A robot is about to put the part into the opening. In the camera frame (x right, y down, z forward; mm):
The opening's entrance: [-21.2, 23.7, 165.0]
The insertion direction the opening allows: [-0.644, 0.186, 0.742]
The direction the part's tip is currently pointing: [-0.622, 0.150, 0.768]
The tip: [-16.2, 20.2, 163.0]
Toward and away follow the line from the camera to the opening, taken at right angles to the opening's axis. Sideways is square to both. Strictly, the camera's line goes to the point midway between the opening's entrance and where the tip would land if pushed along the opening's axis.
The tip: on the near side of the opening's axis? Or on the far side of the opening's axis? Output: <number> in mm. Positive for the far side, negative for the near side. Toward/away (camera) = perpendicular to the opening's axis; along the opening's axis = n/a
+2.6
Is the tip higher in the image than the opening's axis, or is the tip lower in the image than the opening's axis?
Higher
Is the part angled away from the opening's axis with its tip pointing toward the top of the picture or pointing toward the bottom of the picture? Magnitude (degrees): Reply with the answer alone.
Up, 2 deg
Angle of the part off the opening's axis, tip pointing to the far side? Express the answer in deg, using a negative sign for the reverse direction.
+2
